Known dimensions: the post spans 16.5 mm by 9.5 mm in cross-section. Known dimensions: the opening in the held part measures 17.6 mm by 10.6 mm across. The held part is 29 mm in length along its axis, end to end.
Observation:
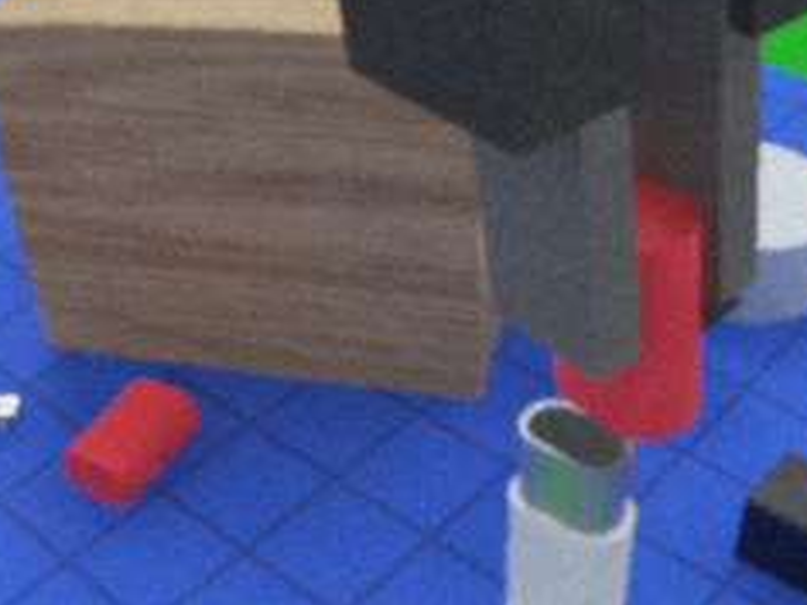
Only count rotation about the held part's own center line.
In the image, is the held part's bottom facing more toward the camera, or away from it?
Away
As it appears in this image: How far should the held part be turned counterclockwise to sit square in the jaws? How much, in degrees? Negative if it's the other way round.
-2
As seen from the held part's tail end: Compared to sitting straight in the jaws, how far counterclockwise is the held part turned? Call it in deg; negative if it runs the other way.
+2
